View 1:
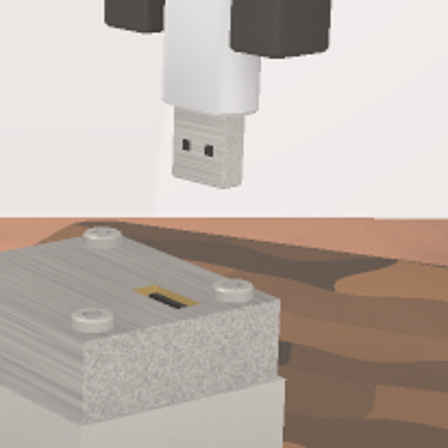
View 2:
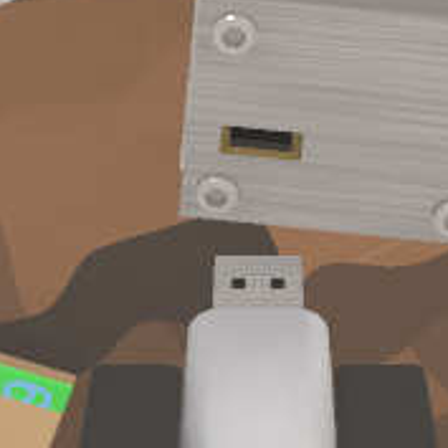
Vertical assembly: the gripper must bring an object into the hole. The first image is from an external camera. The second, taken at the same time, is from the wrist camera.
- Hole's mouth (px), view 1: (165, 296)
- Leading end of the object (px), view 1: (206, 181)
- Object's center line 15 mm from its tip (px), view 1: (210, 88)
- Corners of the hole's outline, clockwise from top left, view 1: (130, 289), (155, 284), (201, 303), (176, 309)
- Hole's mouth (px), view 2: (261, 143)
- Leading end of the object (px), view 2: (258, 267)
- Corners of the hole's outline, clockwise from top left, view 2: (221, 125), (304, 133), (300, 161), (218, 153)
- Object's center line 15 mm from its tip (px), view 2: (258, 349)
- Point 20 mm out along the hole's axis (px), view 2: (257, 228)
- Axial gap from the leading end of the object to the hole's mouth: 17.8 mm
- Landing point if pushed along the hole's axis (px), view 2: (261, 189)
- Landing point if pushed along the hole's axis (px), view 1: (203, 287)

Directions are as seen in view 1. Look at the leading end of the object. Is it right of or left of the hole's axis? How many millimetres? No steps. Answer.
6.0 mm right

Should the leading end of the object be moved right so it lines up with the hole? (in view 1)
No

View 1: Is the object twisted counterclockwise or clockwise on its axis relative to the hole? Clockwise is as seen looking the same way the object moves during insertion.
Counterclockwise

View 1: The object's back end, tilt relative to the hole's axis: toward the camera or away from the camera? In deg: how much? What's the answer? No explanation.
2 degrees away

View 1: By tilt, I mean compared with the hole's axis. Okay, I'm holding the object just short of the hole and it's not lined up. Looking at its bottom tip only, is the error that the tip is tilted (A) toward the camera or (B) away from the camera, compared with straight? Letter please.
A

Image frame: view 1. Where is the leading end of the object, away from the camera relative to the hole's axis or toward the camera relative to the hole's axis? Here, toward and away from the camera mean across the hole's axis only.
Away

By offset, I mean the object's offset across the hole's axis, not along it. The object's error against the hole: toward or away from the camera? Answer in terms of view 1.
Away
